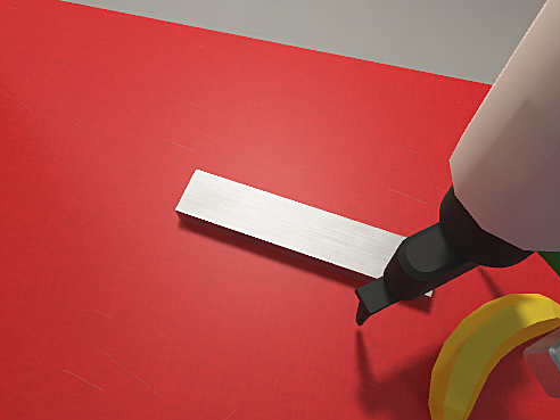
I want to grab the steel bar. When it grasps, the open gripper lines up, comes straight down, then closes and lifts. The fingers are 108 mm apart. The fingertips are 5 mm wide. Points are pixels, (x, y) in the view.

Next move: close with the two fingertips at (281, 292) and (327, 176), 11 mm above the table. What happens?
It's held firmly, and lifts cleanly.
